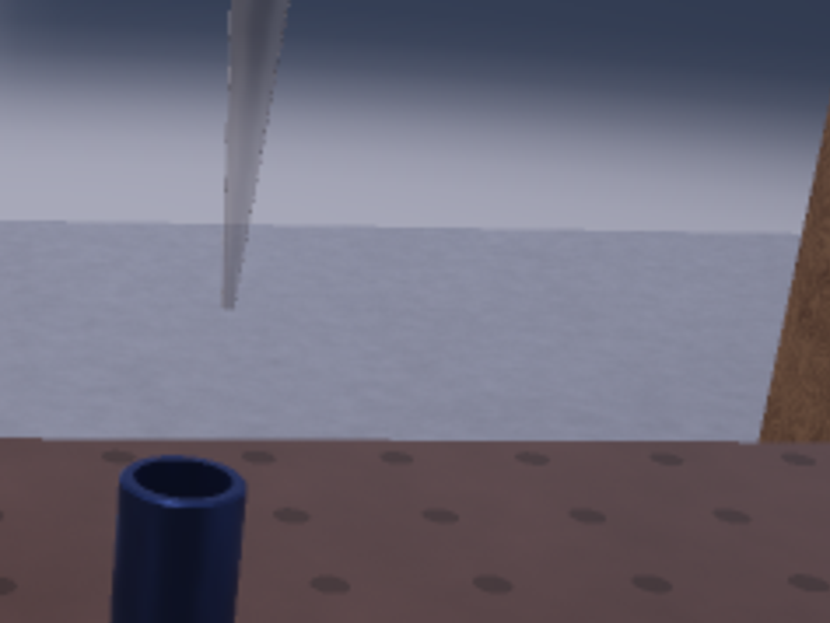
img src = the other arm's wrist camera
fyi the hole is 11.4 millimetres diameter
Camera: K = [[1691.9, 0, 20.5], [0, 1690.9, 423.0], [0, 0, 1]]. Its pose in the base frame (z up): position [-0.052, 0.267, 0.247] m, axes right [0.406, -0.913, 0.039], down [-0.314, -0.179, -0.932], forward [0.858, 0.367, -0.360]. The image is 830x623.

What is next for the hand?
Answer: Move the held dispenser 3.3 mm left and 3.6 mm away from the camera. Then push it straight in.
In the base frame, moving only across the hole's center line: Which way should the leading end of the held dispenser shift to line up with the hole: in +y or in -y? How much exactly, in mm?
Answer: 4.2 mm +y
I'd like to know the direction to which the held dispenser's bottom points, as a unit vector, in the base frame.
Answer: [-0.02, 0.01, -1.00]
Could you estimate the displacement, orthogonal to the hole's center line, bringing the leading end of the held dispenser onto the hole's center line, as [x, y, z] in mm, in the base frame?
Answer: [2.5, 4.2, 0.0]
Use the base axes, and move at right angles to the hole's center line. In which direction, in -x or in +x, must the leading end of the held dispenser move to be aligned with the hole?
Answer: +x
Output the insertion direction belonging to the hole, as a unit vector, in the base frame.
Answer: [0.00, 0.00, -1.00]
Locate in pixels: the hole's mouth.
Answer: [183, 478]
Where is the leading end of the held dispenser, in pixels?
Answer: [227, 308]
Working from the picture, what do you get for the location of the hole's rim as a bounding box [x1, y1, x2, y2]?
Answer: [133, 459, 233, 498]
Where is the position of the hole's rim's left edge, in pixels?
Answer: [133, 474]
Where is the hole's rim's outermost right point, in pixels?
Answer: [233, 482]
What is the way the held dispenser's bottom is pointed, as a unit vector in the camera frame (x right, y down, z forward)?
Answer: [-0.06, 0.94, 0.34]
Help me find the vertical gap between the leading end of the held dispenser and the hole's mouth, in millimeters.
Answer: 21.6
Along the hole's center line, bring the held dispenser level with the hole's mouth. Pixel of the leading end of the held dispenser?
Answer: [211, 493]
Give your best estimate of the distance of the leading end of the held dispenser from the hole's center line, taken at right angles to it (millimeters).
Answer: 4.9
